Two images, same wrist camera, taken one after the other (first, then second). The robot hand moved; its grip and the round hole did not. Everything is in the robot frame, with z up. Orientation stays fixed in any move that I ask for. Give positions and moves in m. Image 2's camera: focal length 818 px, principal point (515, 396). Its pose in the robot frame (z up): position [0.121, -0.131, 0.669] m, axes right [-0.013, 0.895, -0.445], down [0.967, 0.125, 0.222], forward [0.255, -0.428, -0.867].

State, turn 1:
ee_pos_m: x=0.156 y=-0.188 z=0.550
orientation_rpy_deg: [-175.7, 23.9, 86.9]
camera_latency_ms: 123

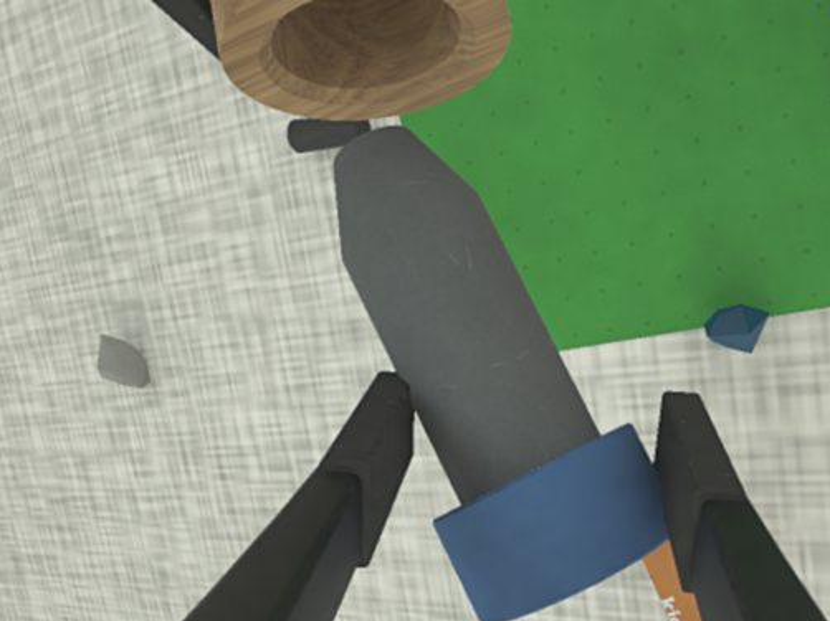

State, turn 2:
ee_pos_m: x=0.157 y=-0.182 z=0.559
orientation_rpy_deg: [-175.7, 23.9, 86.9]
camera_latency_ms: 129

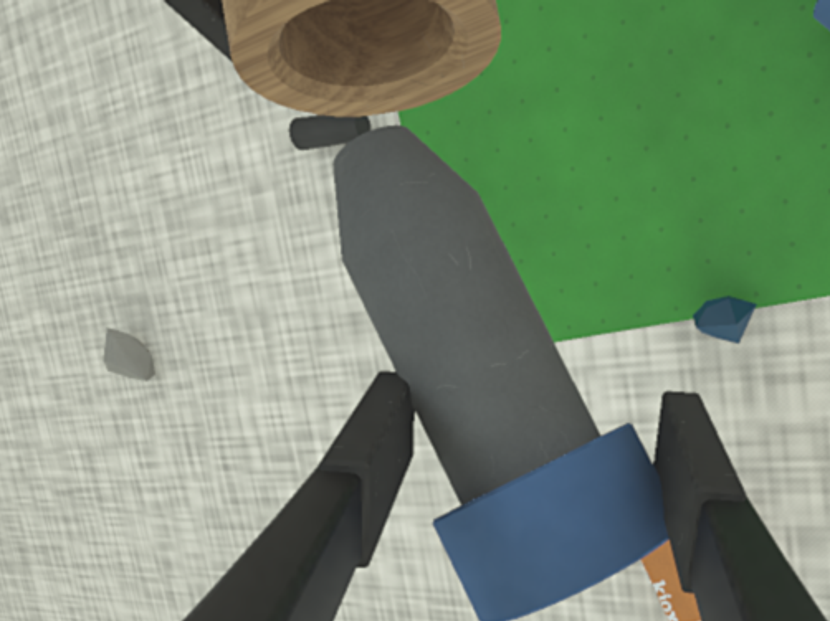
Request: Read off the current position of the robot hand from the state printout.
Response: x=0.157 y=-0.182 z=0.559

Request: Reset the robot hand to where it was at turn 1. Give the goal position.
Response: x=0.156 y=-0.188 z=0.550

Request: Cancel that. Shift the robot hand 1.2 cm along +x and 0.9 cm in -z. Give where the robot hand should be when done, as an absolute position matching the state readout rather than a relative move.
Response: x=0.169 y=-0.182 z=0.550
